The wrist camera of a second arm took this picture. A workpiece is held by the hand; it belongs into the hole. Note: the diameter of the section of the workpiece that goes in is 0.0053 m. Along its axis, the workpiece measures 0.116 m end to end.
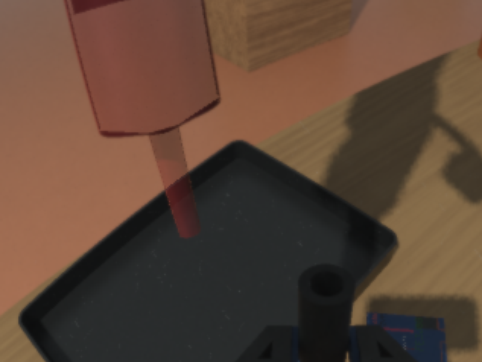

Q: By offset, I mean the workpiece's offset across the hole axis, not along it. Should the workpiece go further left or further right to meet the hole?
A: right
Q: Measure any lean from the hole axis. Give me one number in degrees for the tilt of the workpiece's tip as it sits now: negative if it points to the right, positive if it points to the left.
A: -4°
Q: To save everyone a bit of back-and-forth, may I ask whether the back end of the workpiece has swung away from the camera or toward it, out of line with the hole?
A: Away
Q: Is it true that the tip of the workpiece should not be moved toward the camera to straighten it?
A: Yes
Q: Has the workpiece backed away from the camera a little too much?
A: Yes
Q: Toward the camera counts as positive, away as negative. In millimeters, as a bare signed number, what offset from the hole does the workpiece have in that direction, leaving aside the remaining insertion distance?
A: -15
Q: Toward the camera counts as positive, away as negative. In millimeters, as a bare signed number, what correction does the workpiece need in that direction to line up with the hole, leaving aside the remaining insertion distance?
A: 15
